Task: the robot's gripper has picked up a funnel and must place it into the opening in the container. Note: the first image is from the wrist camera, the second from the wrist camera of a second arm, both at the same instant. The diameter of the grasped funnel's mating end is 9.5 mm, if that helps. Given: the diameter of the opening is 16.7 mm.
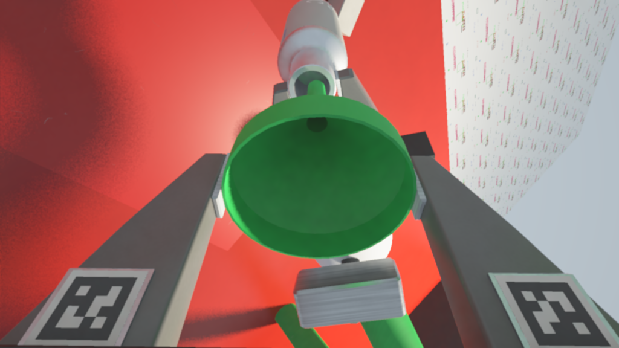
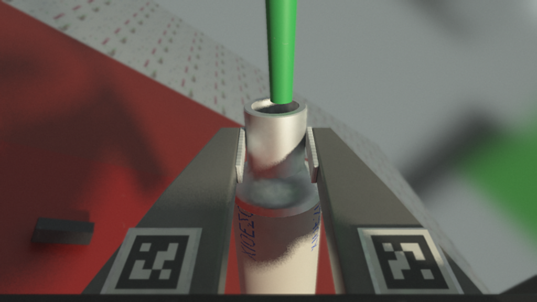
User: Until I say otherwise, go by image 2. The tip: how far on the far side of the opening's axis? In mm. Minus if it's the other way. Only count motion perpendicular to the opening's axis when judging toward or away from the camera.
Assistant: 1
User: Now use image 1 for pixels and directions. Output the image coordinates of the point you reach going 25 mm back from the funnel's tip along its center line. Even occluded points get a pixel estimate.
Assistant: [316, 115]
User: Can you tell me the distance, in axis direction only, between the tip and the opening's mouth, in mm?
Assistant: 2
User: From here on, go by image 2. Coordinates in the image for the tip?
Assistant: [281, 100]
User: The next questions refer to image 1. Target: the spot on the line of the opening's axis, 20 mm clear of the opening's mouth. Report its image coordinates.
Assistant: [311, 109]
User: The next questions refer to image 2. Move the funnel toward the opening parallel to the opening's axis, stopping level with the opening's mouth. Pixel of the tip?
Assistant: [281, 104]
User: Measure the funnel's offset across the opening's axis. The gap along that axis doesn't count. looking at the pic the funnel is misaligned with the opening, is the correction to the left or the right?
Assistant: to the left
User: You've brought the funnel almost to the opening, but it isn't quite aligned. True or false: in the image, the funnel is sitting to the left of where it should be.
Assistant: False
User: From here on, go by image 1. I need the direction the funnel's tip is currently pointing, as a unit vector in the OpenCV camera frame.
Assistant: [0.01, -0.63, 0.78]
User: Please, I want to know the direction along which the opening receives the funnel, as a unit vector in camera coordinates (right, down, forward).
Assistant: [0.01, -0.63, 0.78]
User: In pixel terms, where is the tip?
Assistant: [316, 88]
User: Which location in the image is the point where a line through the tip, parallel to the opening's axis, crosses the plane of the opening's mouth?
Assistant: [316, 86]
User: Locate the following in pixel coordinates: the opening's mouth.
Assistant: [312, 88]
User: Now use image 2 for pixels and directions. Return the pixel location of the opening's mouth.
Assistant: [275, 105]
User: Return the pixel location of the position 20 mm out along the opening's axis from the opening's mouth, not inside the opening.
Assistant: [274, 44]
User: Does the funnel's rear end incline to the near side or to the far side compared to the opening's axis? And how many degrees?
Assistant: 0 degrees
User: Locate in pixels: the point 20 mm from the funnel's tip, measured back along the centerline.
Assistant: [281, 38]
